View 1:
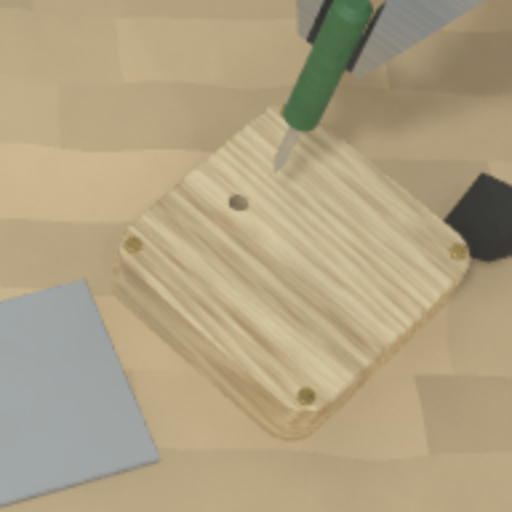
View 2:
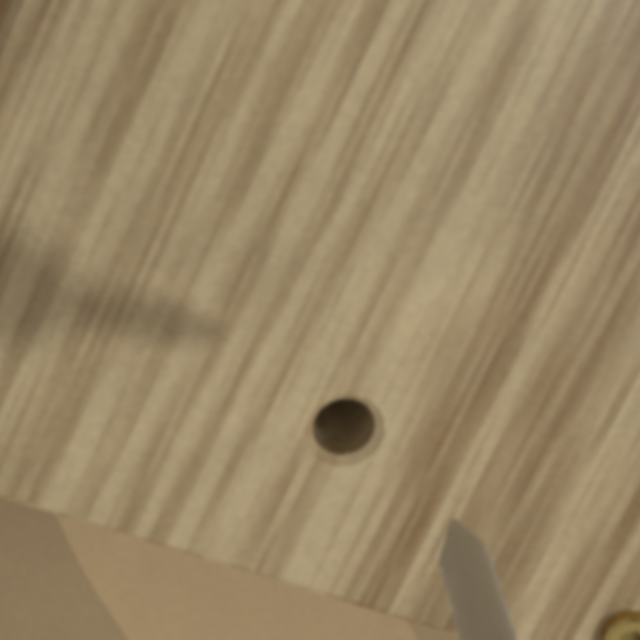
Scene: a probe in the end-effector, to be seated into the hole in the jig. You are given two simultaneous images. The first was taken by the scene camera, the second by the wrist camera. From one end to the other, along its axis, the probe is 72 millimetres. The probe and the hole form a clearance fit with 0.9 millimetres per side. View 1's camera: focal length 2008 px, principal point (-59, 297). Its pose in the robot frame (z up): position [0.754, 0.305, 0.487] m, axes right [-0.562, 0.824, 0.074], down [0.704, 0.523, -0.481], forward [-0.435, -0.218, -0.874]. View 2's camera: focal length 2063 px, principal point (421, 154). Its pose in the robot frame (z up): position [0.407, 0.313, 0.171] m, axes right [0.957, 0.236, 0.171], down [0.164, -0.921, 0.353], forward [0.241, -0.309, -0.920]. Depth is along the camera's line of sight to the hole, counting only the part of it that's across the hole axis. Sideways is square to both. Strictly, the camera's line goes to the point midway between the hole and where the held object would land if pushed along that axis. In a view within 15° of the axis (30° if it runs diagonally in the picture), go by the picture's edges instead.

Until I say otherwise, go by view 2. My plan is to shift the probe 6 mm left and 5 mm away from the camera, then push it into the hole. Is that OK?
No. Tilt the probe's back end 3° away from the camera, pivoting on its tip. Then make that move, and slide it straight in.
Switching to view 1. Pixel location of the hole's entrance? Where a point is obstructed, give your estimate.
(238, 201)
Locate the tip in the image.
(274, 172)
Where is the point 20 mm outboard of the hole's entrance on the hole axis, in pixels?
(253, 162)
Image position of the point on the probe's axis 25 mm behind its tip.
(300, 117)
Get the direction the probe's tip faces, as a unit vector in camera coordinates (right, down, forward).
[-0.12, 0.50, 0.86]
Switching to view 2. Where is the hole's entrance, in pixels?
(345, 430)
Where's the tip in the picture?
(453, 521)
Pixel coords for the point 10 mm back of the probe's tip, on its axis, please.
(475, 594)
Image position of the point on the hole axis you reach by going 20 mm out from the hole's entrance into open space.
(381, 558)
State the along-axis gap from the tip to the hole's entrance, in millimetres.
25
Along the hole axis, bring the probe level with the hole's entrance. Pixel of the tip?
(396, 363)
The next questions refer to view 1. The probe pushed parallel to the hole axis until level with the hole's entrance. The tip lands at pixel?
(254, 221)
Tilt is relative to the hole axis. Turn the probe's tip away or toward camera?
away
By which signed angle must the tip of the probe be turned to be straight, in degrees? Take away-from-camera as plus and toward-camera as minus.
+3°
